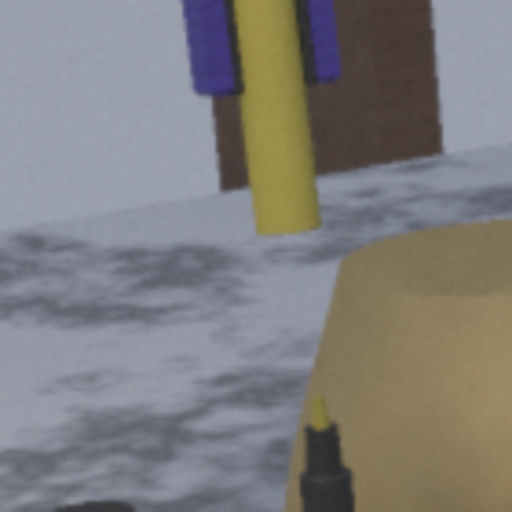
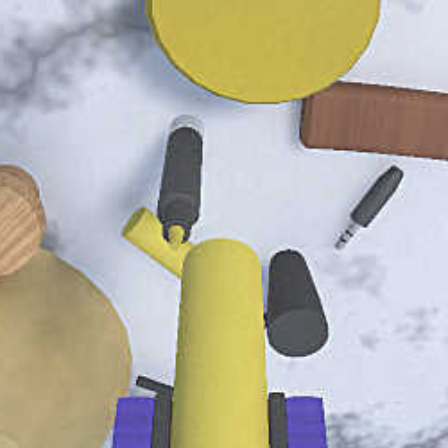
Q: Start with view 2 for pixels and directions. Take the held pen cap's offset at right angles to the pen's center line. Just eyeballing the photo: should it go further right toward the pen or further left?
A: It should go further left.
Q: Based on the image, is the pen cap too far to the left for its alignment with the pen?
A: No
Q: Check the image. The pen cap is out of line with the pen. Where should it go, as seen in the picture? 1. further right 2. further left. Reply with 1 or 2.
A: 2
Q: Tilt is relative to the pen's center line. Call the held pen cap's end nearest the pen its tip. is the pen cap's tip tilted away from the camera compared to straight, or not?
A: no
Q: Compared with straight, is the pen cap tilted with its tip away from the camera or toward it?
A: It's tilted with its tip toward the camera.
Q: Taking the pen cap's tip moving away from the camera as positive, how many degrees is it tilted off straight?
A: -8°
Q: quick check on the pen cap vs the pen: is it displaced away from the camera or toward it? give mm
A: toward the camera, 22 mm
